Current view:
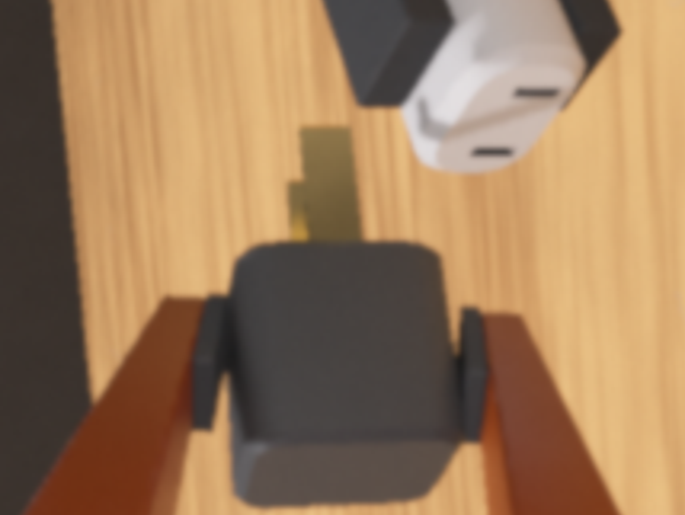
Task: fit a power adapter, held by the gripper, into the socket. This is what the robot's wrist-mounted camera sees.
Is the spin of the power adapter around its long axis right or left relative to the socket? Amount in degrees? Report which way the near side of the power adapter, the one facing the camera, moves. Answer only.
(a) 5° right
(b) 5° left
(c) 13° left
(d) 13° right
c

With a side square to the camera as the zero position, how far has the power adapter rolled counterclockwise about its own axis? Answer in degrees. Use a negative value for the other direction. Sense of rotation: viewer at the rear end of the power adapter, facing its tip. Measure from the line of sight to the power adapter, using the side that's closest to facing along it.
-11

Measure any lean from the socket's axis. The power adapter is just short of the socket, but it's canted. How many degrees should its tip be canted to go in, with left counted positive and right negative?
+10°

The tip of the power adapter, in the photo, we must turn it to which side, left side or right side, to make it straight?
left

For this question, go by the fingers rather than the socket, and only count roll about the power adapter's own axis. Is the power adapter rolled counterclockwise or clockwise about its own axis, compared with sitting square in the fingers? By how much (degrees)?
clockwise, 7°

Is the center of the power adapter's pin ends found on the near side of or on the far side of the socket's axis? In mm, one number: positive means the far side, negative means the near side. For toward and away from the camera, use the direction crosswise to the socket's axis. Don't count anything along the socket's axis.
-10.4
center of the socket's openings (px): [514, 123]
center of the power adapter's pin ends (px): [317, 154]
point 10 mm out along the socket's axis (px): [539, 186]
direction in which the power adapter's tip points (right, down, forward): [-0.11, -0.89, 0.44]

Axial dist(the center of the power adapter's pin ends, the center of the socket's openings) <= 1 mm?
yes
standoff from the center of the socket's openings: 1.0 mm
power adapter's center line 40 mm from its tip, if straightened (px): [408, 443]
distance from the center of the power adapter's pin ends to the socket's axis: 27.0 mm
